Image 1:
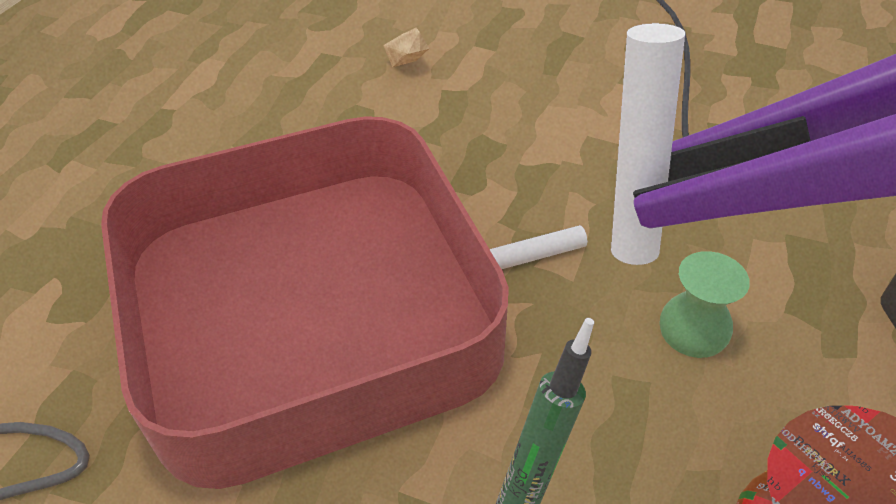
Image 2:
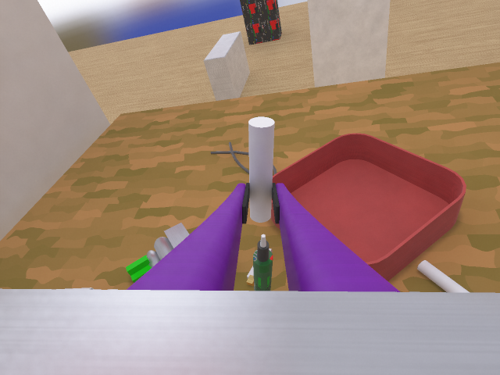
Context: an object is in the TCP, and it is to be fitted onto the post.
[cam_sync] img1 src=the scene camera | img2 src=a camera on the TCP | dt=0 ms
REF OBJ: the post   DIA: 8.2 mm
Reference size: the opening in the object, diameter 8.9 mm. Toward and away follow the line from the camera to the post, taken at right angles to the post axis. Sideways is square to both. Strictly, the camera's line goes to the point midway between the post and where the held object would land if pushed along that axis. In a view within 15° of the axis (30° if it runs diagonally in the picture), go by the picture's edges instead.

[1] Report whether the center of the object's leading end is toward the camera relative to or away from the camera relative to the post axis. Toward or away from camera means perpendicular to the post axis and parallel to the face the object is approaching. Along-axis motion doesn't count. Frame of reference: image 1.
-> Toward
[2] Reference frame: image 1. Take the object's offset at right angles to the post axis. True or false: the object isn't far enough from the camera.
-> True
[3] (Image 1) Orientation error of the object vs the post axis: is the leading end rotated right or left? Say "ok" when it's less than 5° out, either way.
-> Right
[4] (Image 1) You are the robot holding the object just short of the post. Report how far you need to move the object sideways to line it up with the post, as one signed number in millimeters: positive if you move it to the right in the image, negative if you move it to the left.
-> -4.0 mm
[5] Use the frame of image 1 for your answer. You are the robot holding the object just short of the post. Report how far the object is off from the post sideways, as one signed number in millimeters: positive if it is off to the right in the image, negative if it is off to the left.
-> +4.0 mm
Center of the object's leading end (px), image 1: (634, 251)
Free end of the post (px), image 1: (589, 321)
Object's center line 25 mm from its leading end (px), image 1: (643, 161)
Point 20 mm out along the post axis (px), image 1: (612, 264)
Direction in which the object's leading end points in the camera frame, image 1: [0.06, 0.82, 0.57]
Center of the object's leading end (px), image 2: (260, 215)
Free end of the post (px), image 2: (263, 235)
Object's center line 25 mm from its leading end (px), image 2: (260, 177)
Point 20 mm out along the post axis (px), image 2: (263, 217)
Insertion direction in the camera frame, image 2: [0.02, 0.65, 0.76]
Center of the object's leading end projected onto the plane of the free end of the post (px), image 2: (260, 241)
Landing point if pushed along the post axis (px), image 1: (602, 329)
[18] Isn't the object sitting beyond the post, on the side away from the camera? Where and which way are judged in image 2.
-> No
